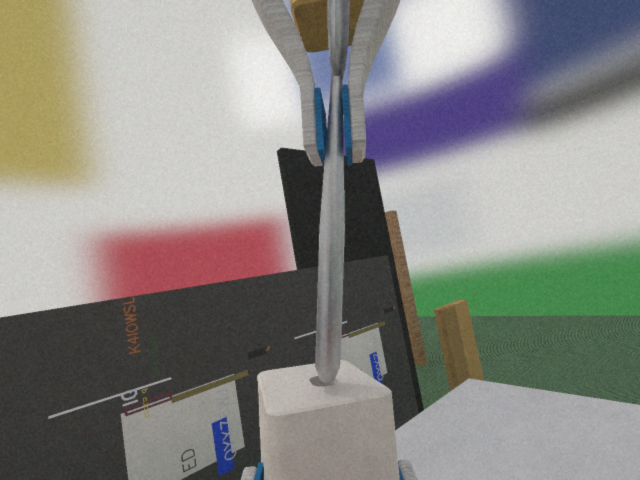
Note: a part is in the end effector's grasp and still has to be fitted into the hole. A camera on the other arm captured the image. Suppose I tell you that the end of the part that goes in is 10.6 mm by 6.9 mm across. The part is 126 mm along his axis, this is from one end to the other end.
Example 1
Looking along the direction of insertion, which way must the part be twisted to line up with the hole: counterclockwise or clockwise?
counterclockwise

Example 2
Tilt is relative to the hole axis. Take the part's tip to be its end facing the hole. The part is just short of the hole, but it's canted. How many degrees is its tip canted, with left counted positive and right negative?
+6°

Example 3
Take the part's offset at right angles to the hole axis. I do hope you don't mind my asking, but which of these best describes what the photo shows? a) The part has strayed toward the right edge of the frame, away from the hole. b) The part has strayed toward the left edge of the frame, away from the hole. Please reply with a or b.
a

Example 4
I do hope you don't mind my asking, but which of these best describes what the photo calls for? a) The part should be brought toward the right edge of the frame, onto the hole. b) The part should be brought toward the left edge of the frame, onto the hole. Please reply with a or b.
b

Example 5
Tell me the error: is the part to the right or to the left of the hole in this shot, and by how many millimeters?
To the right, 1.3 millimeters

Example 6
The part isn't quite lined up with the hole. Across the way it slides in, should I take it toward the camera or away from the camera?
away

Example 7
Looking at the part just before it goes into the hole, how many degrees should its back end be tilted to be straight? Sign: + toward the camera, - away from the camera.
-7°
